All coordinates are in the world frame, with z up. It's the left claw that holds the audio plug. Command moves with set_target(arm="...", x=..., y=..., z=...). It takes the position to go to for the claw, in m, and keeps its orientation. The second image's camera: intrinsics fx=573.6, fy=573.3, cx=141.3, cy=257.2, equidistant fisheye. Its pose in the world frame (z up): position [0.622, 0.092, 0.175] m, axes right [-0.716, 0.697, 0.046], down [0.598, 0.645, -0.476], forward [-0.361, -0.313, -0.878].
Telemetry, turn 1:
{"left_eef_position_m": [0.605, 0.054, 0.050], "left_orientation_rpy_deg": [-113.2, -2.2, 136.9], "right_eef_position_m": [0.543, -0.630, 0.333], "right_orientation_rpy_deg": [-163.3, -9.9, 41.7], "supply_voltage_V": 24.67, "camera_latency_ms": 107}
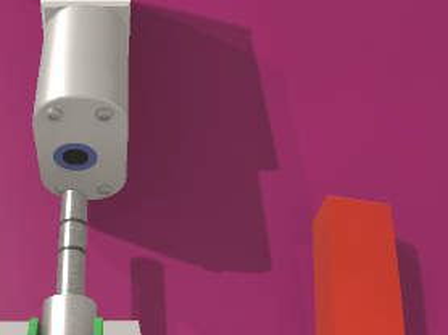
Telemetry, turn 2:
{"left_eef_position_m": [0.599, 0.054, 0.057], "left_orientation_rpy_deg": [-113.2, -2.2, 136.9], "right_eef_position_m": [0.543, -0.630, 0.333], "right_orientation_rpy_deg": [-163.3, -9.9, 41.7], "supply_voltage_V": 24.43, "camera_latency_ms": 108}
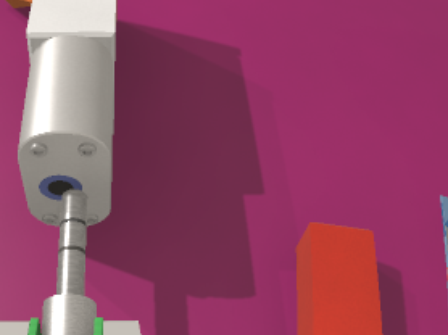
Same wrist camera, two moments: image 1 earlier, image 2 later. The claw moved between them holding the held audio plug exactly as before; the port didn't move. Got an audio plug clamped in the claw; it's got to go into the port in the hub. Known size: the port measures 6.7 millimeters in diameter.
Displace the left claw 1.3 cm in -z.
set_target(arm="left", x=0.599, y=0.054, z=0.044)
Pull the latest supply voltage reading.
24.43 V
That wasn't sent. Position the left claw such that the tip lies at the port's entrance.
set_target(arm="left", x=0.600, y=0.050, z=0.056)
